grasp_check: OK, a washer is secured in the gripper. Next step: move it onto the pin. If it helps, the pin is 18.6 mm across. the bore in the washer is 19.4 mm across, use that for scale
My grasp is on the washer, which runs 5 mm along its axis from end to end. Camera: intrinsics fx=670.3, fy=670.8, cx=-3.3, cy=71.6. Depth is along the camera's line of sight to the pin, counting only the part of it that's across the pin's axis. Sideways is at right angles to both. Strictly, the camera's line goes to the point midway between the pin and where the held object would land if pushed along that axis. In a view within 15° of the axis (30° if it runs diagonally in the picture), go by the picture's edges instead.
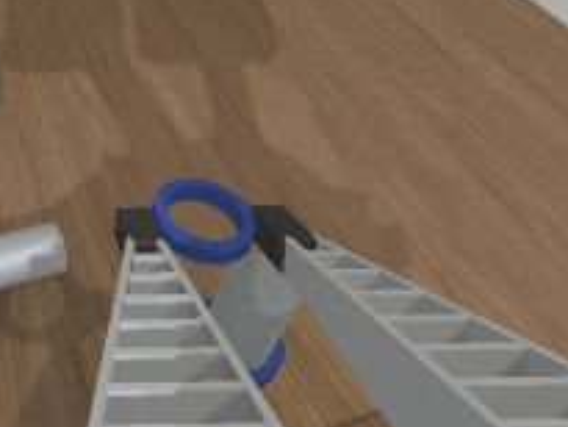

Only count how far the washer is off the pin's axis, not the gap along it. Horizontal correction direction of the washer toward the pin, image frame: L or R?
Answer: R

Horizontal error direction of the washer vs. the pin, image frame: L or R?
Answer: L

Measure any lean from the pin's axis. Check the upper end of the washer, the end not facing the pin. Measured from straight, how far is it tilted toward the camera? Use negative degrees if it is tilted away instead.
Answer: -7°
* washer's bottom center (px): (200, 226)
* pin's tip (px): (263, 282)
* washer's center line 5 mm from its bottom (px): (204, 212)
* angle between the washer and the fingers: 69°
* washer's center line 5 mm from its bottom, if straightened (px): (204, 214)
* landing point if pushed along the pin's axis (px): (193, 245)
